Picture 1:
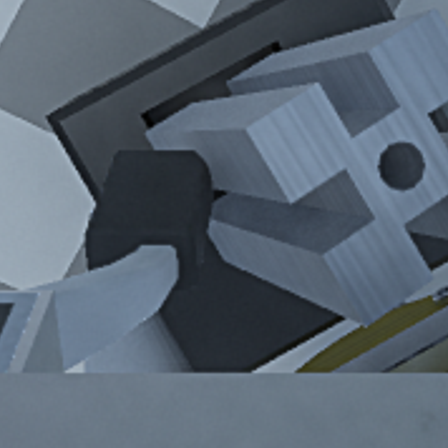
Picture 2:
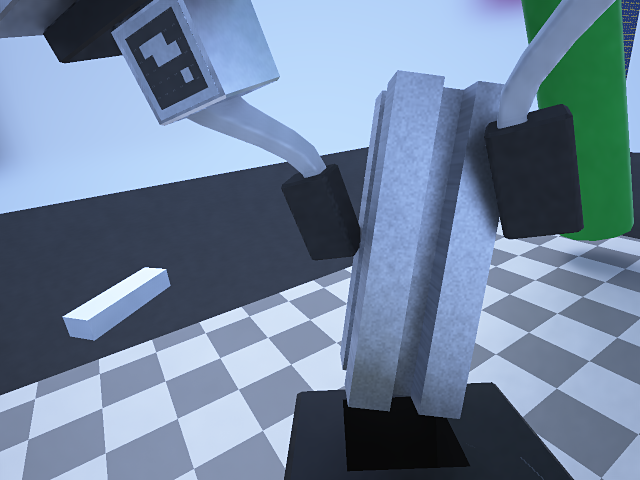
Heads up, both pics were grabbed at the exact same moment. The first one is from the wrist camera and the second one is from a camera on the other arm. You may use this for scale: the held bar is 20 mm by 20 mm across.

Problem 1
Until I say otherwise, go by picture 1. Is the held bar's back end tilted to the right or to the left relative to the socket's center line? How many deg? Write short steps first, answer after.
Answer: Tip at (248, 157)
50 mm back along its center line: (376, 164)
If it were straight, that would be at (283, 217)
The difference has a component of 94.2 px to the right
At about 10.93 px/mm, that's 94.2 / 10.93 = 8.6 mm
Its back end leans asin(8.6 / 50) = 10° that way, so its tip points to the left
So: Right, 10°

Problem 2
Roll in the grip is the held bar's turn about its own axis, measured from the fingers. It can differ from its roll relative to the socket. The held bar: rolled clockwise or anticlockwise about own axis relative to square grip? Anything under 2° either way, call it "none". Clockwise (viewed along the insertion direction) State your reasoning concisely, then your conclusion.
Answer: Across its tip, its midline runs from (209, 92) to (286, 219)
Square in the fingers, that would run from (248, 82) to (248, 231)
So it's rolled about 32° anticlockwise
So: Anticlockwise

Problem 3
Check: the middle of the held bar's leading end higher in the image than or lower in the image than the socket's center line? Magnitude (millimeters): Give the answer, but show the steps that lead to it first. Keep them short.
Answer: Tip at (248, 157), socket at (246, 144)
Gap along the axis ≈ 10.6 mm
Pushed straight in, it lands at (243, 149)
Its miss has a component of 4.3 px toward the bottom of the picture
Scale that way ≈ 6.98 px/mm
Offset = 4.3 / 6.98 = 0.6 mm
So: Lower, 0.6 mm

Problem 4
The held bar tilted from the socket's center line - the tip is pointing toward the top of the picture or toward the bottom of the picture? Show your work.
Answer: Tip at (248, 157)
50 mm back along its center line: (376, 164)
If it were straight, that would be at (283, 217)
The difference has a component of 49.2 px toward the top of the picture
At about 10.87 px/mm, that's 49.2 / 10.87 = 4.5 mm
Its back end leans asin(4.5 / 50) = 5° that way, so its tip points toward the bottom of the picture
So: Down

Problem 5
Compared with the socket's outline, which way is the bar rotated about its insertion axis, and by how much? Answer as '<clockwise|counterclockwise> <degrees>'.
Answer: counterclockwise 2
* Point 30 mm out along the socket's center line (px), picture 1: (262, 169)
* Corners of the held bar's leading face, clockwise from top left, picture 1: (144, 132), (271, 54), (346, 180), (224, 260)
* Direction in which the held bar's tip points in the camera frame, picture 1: [-0.30, -0.01, 0.95]
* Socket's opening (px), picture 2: (397, 428)
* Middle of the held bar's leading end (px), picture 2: (392, 382)
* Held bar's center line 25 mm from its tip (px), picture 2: (411, 262)
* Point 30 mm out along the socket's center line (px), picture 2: (390, 288)
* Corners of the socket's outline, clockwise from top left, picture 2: (342, 399), (435, 395), (470, 466), (347, 471)
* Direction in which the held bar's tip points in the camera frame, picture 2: [-0.12, 0.98, 0.15]
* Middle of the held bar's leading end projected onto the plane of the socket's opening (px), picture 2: (394, 429)

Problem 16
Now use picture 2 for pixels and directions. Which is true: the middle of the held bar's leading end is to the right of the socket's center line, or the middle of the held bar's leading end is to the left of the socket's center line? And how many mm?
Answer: Left, 0.6 mm
